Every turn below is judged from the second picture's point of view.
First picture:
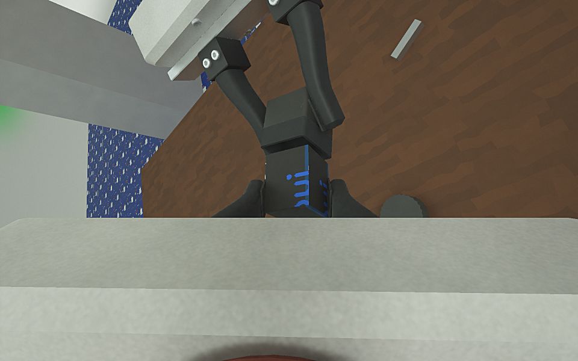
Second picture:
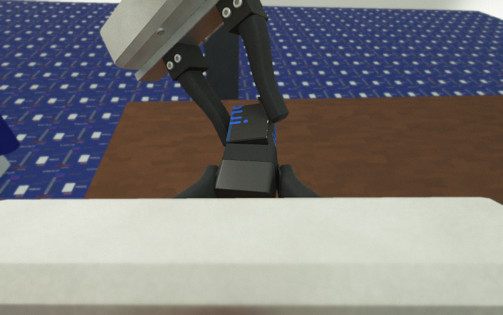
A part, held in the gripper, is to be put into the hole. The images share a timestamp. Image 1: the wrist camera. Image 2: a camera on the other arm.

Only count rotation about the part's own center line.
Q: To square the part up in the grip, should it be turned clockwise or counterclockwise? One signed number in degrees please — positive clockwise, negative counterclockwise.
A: -26.4
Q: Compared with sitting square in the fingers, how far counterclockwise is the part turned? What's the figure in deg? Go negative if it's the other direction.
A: -26.4
